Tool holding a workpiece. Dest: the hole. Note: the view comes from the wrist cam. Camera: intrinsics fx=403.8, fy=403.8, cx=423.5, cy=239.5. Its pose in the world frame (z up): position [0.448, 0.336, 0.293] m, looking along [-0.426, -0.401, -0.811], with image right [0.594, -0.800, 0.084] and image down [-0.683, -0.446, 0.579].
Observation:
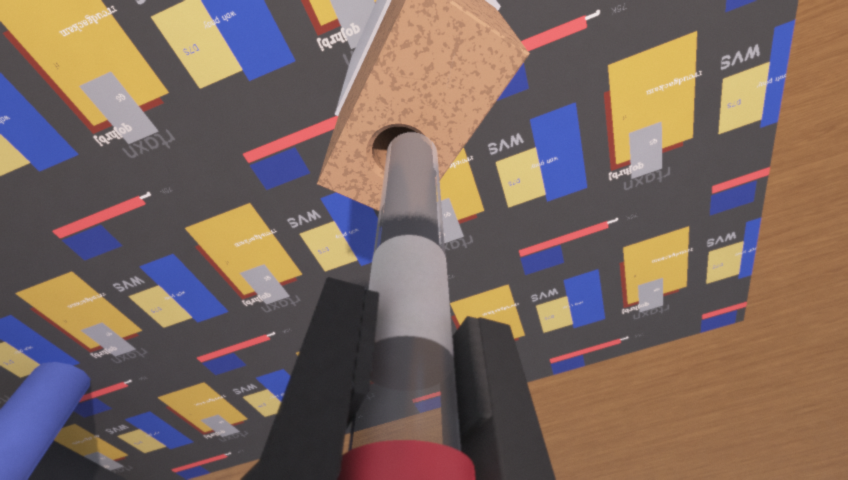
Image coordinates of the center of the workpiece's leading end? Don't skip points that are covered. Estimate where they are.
[412, 154]
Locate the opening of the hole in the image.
[399, 154]
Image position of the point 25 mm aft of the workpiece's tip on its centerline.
[410, 203]
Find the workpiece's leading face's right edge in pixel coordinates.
[434, 155]
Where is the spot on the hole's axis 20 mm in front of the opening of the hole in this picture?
[398, 190]
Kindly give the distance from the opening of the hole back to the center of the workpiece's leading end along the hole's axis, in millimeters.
8
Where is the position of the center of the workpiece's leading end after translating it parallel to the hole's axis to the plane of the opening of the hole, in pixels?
[411, 141]
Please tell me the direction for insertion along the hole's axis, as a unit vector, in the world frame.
[0.11, 0.01, -0.99]
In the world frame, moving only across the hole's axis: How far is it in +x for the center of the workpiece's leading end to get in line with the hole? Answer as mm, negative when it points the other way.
-6
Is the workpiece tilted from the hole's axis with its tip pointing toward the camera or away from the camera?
away
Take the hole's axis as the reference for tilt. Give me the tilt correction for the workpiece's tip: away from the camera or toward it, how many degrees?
Toward the camera, 2°
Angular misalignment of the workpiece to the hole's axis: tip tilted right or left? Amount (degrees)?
1° right
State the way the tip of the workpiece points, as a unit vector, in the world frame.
[0.10, -0.02, -1.00]
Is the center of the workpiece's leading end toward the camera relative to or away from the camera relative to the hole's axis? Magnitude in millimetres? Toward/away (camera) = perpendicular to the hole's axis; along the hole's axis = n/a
5 mm toward
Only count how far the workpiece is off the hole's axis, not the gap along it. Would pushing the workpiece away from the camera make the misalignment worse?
No
